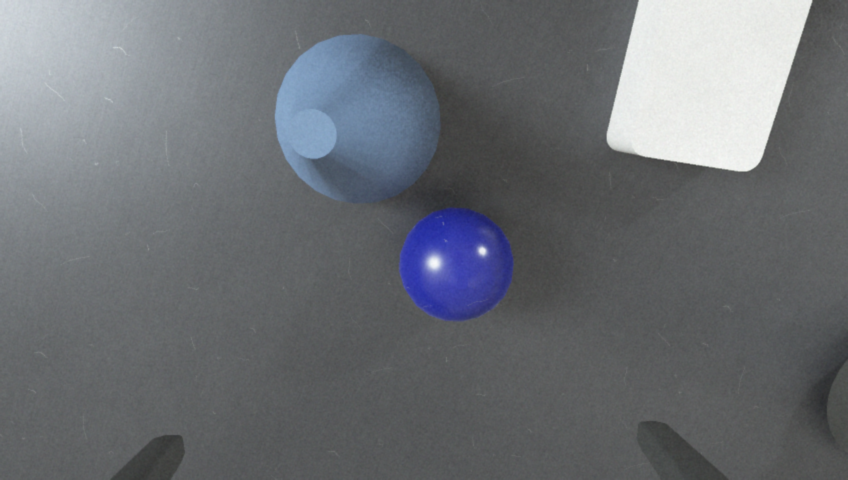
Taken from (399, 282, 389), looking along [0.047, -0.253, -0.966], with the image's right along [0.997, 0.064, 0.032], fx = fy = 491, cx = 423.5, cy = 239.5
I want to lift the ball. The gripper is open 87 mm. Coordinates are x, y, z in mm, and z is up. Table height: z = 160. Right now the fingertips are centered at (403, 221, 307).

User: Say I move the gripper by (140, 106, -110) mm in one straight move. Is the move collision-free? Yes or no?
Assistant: Yes

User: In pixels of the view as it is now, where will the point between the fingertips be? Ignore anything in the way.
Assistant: (806, 10)
